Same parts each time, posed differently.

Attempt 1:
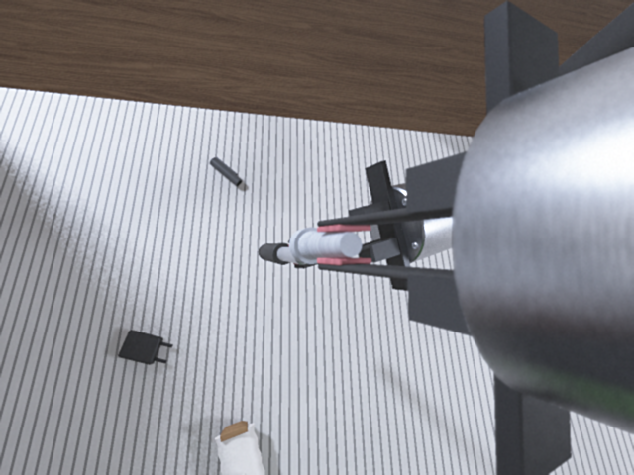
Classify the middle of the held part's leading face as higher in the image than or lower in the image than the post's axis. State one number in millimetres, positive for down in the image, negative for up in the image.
-6
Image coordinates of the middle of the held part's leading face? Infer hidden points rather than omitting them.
[306, 245]
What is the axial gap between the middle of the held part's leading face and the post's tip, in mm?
8 mm

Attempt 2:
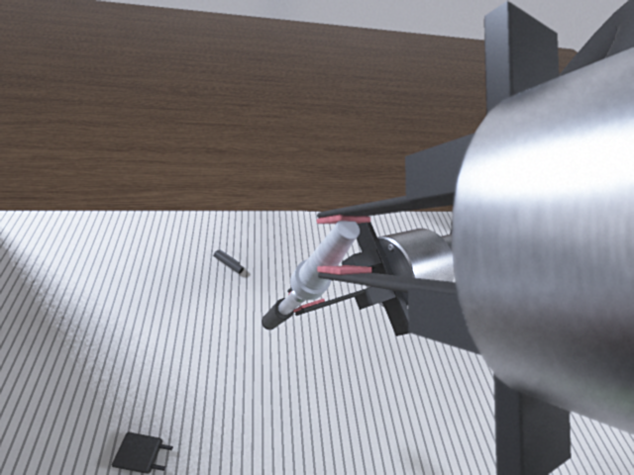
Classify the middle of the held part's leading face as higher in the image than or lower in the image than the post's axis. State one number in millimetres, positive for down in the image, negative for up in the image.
0
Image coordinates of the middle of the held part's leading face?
[308, 283]
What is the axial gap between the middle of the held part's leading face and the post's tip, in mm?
29 mm

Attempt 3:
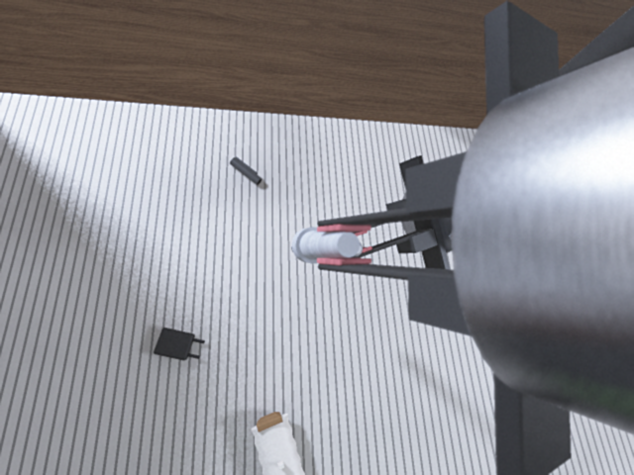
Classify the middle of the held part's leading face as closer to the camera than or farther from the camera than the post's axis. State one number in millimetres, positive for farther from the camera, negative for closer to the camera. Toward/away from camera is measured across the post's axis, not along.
-33
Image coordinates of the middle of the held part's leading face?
[308, 245]
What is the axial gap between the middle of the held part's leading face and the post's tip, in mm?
8 mm

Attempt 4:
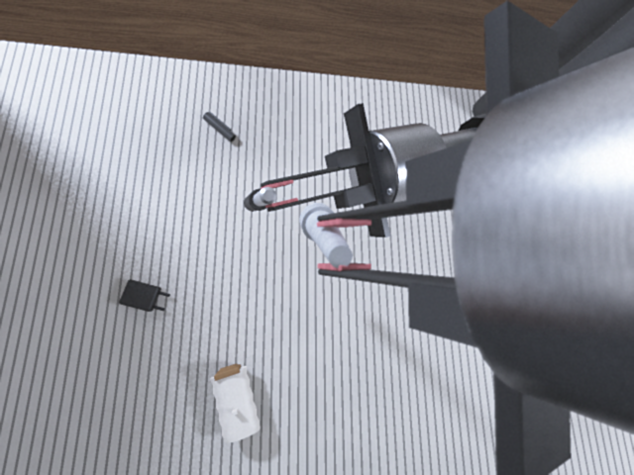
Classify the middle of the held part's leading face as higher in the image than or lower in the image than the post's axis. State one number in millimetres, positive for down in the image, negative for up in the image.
14
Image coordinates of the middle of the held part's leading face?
[317, 219]
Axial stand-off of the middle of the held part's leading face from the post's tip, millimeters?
Can't tell exactly when looking along the axis: about 9 to 30 mm. A side view would help.

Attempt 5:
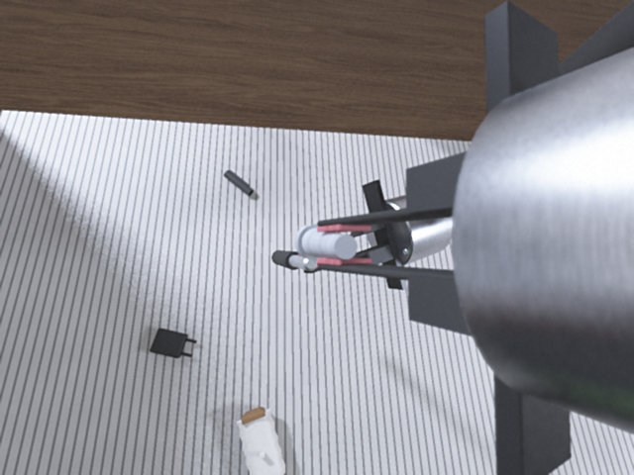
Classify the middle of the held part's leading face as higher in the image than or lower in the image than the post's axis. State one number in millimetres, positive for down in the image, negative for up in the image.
-16
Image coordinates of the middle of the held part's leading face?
[311, 242]
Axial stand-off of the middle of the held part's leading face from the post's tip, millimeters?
Can't tell exactly from this far: about 39 to 63 mm. A closer look would help.

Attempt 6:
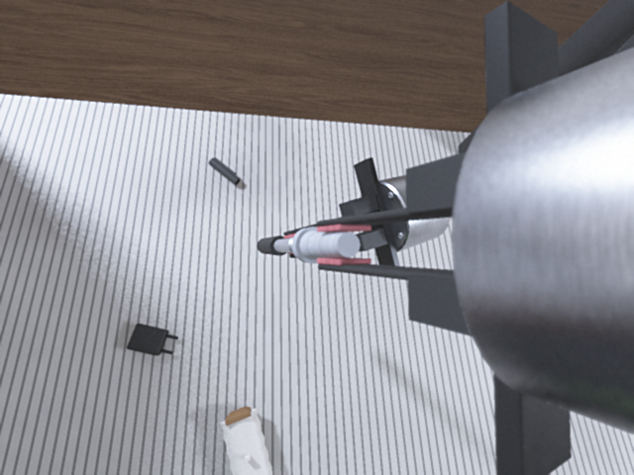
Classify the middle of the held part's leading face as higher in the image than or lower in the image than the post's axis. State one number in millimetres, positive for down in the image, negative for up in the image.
0
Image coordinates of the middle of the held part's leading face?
[308, 245]
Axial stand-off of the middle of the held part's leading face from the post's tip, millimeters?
Can't tell exactly when looking along the axis: about 19 to 41 mm. A side view would help.

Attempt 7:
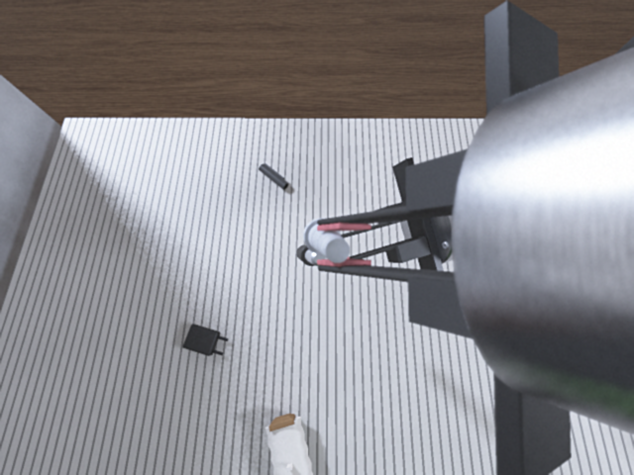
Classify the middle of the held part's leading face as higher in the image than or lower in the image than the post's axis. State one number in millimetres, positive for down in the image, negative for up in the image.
-14
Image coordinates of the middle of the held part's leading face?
[320, 235]
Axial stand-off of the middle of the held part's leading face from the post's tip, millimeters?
Can't tell exactly when looking along the axis: about 2 to 23 mm. A side view would help.

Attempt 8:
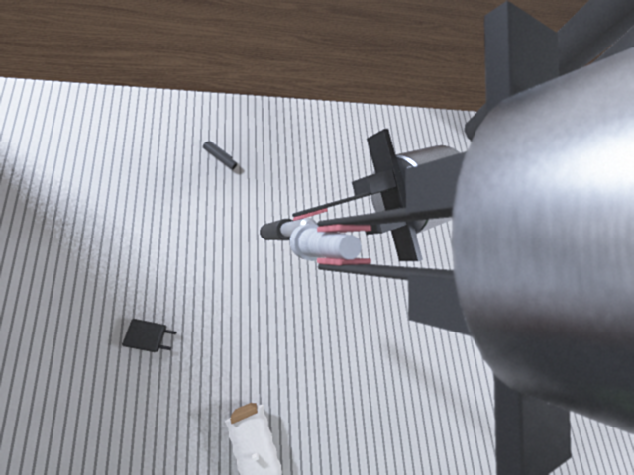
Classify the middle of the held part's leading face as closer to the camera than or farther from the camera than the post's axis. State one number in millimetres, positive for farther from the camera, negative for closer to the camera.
-3
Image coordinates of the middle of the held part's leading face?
[306, 241]
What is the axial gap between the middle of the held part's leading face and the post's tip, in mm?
1 mm
